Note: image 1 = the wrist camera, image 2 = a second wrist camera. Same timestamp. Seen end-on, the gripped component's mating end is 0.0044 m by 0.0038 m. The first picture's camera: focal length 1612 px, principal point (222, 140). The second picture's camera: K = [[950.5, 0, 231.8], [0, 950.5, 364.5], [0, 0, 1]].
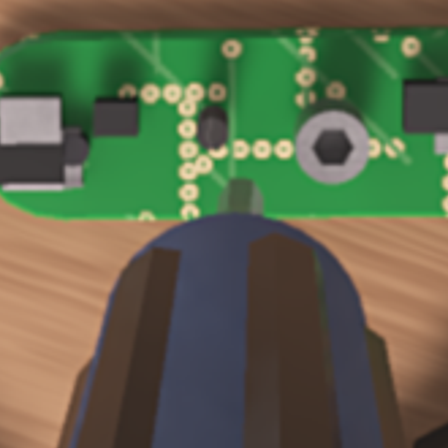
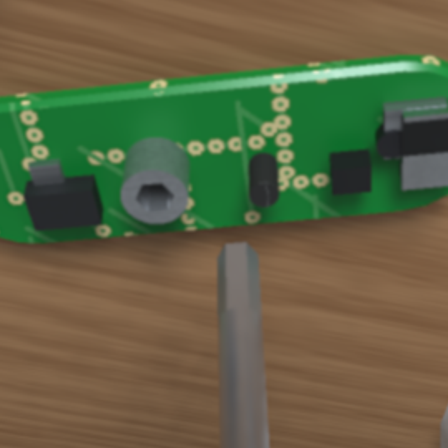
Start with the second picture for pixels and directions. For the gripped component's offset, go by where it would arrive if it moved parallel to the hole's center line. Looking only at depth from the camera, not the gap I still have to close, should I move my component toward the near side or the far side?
Toward the far side.

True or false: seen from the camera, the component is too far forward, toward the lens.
True

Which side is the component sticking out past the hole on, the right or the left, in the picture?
right
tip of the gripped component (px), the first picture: (240, 196)
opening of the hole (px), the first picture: (332, 147)
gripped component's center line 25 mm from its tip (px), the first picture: (237, 281)
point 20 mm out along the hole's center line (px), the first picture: (345, 204)
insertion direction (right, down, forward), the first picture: [0.01, -0.26, 0.96]
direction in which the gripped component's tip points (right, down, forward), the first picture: [0.02, -0.25, 0.97]
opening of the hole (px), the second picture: (154, 197)
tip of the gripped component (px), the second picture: (237, 255)
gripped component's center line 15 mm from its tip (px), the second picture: (241, 360)
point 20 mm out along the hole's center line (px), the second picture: (144, 319)
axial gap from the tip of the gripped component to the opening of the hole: 13 mm
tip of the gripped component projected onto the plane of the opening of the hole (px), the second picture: (236, 180)
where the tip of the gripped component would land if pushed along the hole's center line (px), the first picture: (240, 160)
